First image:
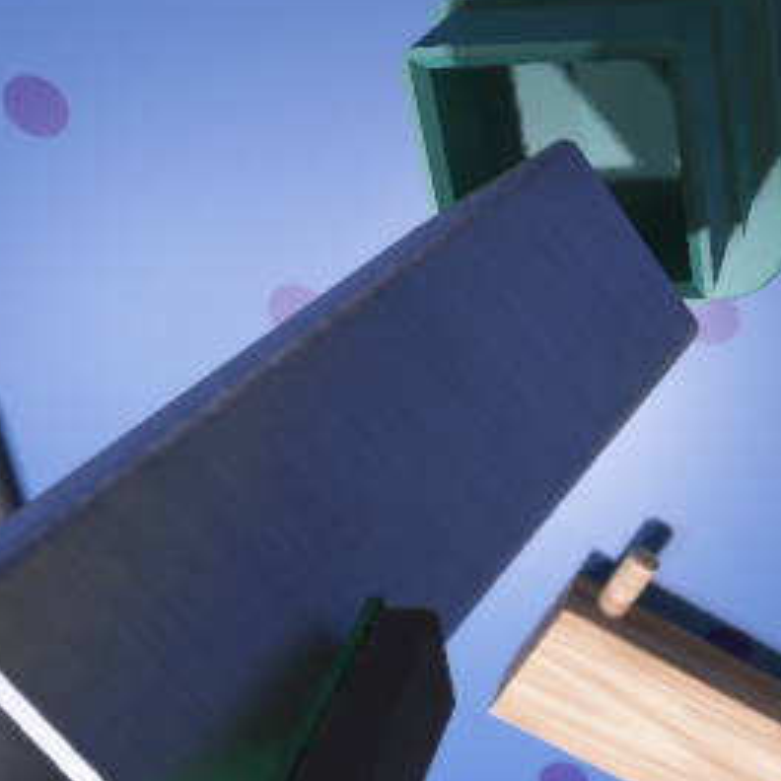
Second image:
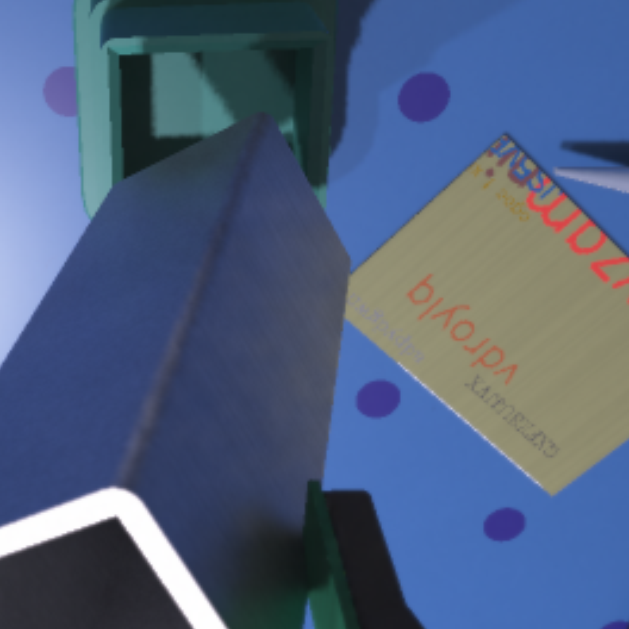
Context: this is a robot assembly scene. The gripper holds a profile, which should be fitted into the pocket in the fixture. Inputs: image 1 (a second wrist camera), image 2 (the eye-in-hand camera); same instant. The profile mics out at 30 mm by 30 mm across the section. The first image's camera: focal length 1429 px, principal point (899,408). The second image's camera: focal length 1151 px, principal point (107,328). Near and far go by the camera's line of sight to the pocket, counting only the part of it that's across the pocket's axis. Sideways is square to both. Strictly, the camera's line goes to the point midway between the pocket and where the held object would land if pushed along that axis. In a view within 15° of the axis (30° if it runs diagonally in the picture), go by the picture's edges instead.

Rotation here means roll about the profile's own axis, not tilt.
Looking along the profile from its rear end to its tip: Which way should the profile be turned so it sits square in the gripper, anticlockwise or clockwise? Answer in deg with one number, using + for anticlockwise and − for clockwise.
-32.0
